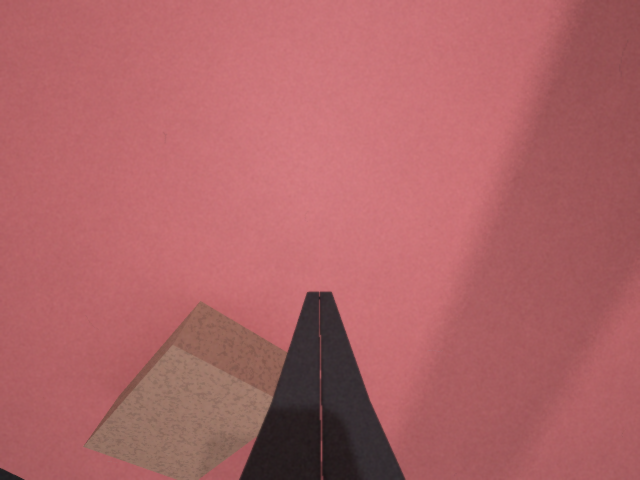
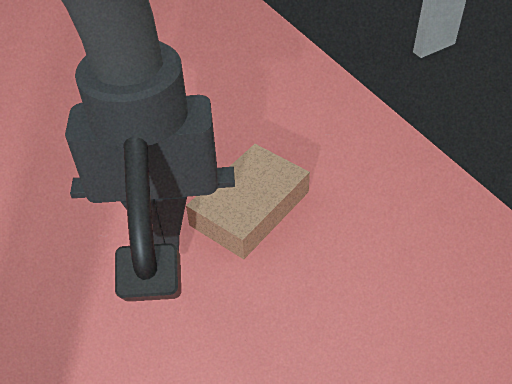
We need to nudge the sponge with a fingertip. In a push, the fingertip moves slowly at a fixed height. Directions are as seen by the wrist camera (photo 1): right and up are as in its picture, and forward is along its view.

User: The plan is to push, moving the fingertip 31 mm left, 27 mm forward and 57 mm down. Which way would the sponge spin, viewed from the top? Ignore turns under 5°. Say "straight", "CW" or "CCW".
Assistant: CW

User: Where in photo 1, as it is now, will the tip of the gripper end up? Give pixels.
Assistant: [262, 392]

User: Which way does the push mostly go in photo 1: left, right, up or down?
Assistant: down

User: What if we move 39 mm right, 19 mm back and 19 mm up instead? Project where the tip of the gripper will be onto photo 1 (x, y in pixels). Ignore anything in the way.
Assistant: [429, 255]
